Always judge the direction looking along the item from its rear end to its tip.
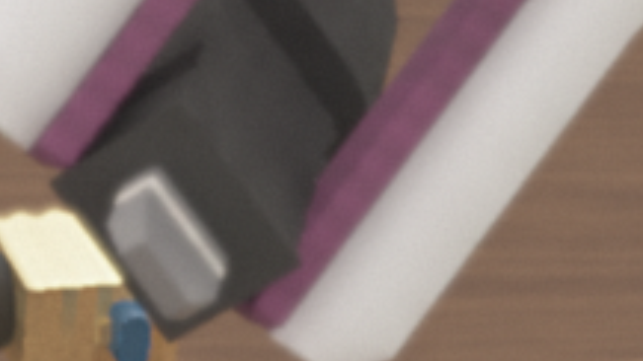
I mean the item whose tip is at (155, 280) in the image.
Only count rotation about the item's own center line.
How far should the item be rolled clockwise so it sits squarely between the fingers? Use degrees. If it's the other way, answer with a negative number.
17
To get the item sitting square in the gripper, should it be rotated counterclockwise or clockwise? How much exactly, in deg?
Clockwise, 17°
